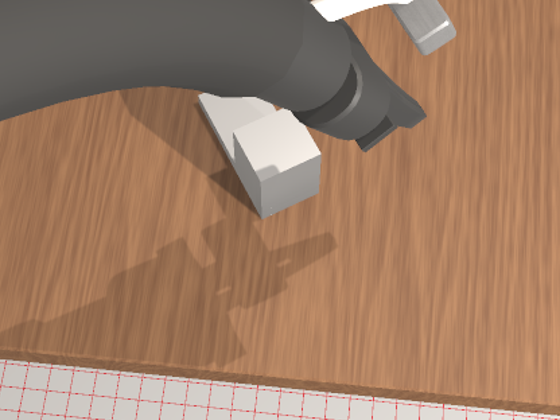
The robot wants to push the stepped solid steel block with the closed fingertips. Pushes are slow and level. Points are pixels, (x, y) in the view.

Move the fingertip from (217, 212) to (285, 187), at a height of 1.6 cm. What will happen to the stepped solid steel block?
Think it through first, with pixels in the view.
In the view, it goes mostly right.
The center of mass is at (269, 153). Projected to the push's height, it's at (269, 160).
The push's line passes below the center of mass.
Pushing right, below the center of mass, turns it counterclockwise.
Answer: It slides, and turns counterclockwise by about 25° (seen from above).
